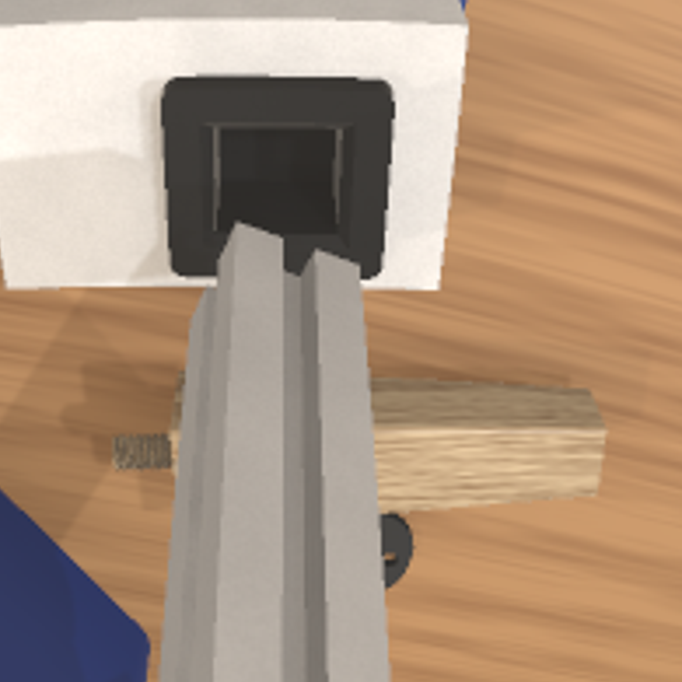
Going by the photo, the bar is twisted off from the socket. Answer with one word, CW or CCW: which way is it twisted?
CW
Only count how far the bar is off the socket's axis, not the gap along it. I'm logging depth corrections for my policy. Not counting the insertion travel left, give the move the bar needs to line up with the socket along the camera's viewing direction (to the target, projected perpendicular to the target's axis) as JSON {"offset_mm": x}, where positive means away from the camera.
{"offset_mm": -6}
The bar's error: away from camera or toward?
Away from the camera.
